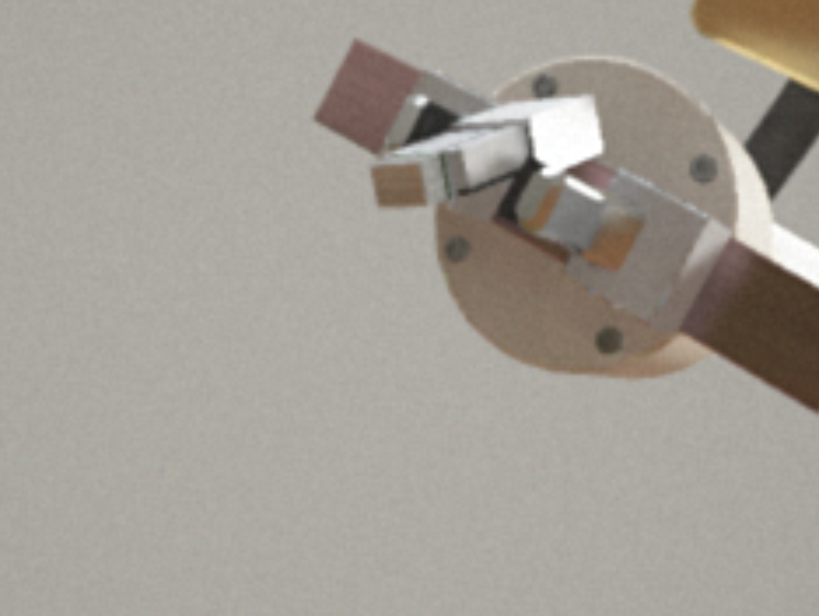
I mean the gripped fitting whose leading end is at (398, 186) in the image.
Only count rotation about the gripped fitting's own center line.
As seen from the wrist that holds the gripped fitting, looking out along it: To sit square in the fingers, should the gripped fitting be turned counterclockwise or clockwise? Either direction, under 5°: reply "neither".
Counterclockwise
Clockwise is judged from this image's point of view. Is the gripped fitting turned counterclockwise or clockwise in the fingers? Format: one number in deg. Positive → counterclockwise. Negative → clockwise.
30
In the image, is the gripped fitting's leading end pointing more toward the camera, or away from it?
Toward
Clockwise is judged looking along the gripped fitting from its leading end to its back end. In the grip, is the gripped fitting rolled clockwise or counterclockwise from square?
Counterclockwise
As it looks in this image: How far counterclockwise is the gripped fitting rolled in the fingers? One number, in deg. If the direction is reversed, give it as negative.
30
